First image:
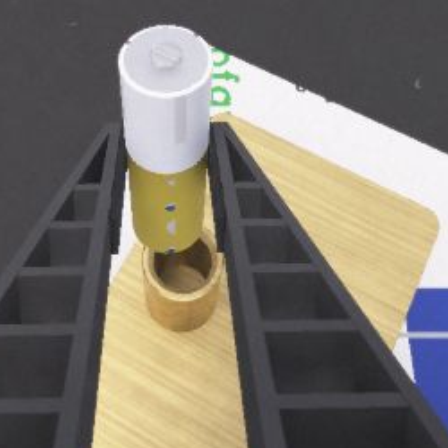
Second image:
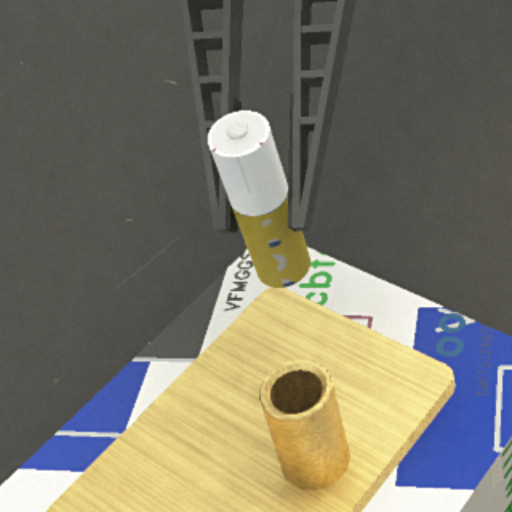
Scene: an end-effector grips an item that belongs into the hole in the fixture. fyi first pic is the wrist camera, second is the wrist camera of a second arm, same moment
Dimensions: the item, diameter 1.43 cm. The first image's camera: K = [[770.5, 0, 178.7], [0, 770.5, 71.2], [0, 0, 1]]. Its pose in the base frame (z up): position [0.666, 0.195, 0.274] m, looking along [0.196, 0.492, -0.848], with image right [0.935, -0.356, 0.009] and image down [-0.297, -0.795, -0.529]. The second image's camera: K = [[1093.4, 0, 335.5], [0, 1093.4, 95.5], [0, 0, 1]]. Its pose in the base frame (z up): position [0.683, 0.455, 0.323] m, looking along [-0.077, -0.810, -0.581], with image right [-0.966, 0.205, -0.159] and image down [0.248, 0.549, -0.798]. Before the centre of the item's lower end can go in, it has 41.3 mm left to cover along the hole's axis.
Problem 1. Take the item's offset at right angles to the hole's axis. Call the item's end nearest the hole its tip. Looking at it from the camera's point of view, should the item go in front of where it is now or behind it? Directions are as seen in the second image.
front

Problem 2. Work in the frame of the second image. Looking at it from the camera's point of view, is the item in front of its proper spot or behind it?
behind

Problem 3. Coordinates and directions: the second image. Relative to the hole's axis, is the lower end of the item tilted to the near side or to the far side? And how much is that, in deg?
far side, 7.3°

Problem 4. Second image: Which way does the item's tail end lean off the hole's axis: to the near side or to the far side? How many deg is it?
near side, 7.3°

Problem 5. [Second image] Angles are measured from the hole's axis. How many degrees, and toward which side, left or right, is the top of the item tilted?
2.7 degrees, left

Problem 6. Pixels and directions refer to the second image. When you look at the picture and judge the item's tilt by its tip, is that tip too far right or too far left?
The tip is too far right.
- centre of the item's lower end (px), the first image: (167, 221)
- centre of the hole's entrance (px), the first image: (182, 259)
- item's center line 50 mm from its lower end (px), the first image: (165, 58)
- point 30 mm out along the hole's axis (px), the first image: (184, 214)
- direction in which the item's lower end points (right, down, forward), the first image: [-0.01, 0.64, 0.77]
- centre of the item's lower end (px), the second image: (283, 266)
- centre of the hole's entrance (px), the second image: (295, 388)
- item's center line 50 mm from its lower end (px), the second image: (238, 132)
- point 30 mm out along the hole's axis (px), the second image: (274, 313)
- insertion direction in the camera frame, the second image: [0.16, 0.80, 0.58]
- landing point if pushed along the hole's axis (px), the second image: (311, 370)
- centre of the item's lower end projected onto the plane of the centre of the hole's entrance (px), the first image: (168, 282)
